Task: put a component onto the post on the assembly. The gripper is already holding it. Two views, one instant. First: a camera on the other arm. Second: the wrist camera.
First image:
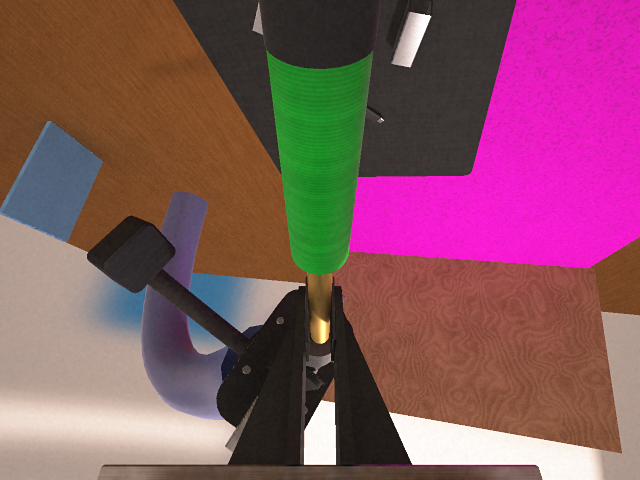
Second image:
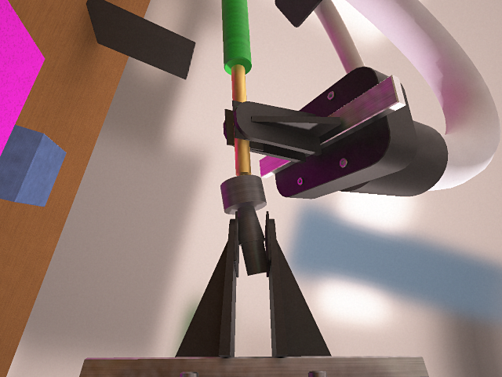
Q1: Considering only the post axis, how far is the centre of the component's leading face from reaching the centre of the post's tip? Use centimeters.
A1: 0.4 cm

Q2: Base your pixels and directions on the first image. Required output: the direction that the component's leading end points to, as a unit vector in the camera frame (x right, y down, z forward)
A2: [0.12, -0.65, -0.75]

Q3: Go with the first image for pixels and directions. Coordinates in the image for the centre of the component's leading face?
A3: [317, 333]

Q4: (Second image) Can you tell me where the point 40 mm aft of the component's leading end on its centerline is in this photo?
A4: [257, 272]

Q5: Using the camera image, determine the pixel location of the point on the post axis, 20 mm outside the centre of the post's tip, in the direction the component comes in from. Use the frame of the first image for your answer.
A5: [319, 351]

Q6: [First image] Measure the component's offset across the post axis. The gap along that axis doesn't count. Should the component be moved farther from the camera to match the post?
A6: No

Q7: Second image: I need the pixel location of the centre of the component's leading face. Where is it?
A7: [240, 183]

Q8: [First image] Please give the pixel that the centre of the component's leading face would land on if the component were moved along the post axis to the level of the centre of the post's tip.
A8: [317, 330]

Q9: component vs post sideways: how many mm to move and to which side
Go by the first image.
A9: 1 mm, right

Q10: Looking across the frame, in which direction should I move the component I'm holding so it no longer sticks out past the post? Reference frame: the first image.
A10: To the right.

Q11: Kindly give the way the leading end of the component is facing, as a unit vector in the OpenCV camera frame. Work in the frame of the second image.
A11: [-0.19, -0.93, 0.32]

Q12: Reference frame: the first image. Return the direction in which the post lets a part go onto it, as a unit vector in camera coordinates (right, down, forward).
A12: [0.00, -0.58, -0.81]

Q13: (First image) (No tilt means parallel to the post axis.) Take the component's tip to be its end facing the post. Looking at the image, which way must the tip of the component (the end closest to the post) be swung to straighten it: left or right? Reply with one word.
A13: left

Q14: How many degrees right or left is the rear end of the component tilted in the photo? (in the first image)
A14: 7° left.

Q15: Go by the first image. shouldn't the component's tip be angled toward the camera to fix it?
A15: yes

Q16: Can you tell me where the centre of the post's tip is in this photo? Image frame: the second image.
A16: [243, 176]

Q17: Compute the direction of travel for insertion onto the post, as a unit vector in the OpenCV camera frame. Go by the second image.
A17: [-0.06, -0.96, 0.27]

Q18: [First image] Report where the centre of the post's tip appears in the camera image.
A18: [319, 335]

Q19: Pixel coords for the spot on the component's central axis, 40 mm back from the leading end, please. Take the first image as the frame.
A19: [308, 368]

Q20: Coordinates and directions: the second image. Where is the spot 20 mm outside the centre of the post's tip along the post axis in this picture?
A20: [245, 218]

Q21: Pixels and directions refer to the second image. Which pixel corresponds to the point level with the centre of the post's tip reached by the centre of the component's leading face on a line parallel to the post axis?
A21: [240, 175]

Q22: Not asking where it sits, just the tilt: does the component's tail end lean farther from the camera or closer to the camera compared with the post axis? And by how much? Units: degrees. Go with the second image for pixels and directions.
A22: Closer, 3°

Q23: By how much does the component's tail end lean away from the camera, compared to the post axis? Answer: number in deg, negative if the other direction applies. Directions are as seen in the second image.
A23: -3
